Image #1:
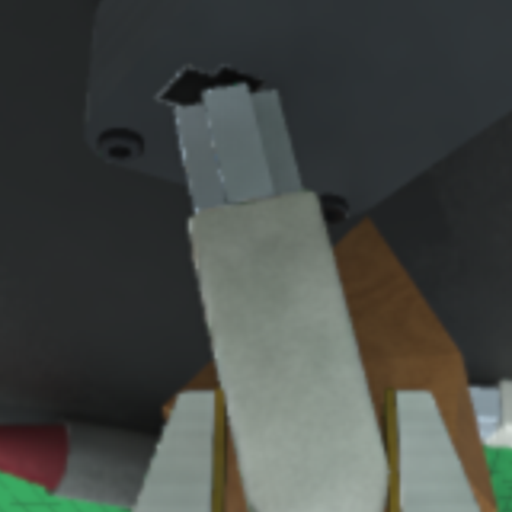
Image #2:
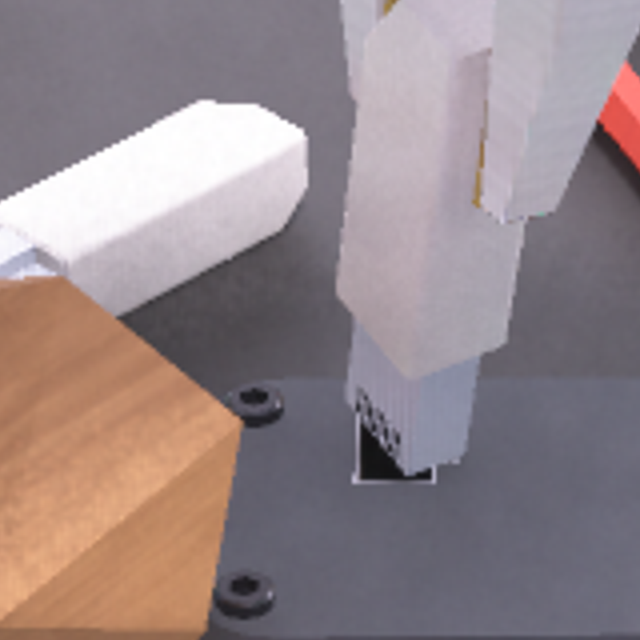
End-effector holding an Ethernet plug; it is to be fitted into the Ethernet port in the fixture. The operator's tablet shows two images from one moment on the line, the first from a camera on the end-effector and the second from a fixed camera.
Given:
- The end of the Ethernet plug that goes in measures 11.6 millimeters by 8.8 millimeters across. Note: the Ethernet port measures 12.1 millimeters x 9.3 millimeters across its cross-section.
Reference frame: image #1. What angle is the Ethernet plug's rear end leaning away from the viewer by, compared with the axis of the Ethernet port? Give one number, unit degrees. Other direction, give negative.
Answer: -1
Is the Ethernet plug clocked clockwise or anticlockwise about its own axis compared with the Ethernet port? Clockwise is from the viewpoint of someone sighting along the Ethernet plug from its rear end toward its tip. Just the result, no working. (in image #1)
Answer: Anticlockwise
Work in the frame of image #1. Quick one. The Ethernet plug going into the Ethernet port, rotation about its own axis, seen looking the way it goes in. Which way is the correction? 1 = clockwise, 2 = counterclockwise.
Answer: 1
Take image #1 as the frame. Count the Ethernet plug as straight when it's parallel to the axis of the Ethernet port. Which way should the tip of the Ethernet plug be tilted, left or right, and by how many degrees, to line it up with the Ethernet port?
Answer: Right, 12 degrees
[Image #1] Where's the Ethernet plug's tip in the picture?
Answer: (226, 113)
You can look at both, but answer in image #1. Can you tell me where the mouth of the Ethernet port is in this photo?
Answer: (218, 98)
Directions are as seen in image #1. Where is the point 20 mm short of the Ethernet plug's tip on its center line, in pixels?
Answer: (262, 264)
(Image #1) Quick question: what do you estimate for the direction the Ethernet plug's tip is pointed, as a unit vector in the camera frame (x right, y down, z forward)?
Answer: [-0.21, -0.92, 0.34]
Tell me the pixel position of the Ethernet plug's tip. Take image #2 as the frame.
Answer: (404, 428)
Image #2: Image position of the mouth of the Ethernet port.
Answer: (395, 445)
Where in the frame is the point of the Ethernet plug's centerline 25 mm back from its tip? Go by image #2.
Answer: (430, 243)
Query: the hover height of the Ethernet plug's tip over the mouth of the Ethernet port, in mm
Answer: 2.5
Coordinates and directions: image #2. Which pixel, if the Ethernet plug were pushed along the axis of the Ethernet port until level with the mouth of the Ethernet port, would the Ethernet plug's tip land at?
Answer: (404, 448)
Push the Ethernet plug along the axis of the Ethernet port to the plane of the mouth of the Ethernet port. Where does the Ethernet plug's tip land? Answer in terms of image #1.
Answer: (226, 96)
